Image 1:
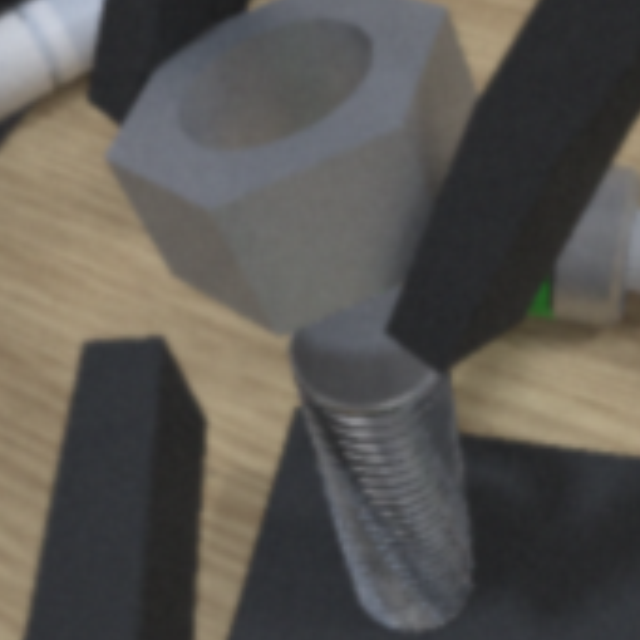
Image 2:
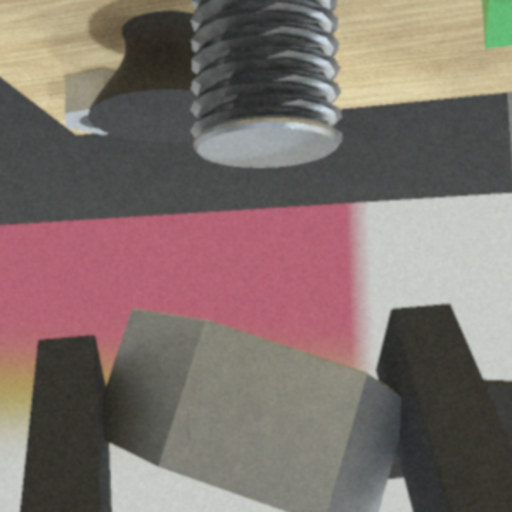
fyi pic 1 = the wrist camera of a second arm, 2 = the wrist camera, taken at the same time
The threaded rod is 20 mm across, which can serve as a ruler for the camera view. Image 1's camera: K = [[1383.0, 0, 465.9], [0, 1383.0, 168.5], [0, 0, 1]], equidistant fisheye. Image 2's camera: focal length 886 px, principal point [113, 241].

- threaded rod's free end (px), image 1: [366, 340]
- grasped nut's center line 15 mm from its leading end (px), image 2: [233, 466]
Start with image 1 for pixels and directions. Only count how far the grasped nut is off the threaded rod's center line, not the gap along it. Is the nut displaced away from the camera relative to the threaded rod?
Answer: No
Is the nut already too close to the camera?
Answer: Yes
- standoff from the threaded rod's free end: 27 mm
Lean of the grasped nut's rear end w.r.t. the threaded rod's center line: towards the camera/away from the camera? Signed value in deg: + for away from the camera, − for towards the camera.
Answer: 14
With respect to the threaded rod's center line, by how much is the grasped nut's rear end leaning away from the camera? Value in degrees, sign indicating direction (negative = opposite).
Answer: 14
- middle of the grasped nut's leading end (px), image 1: [333, 208]
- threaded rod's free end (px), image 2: [265, 149]
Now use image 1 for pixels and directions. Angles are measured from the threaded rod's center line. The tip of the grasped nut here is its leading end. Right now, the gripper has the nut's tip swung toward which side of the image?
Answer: Right
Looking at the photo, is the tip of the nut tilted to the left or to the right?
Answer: To the right.
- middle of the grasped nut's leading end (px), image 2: [268, 352]
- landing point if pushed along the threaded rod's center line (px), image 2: [265, 151]
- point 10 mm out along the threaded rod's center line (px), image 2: [267, 222]
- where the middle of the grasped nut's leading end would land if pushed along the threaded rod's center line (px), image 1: [361, 346]
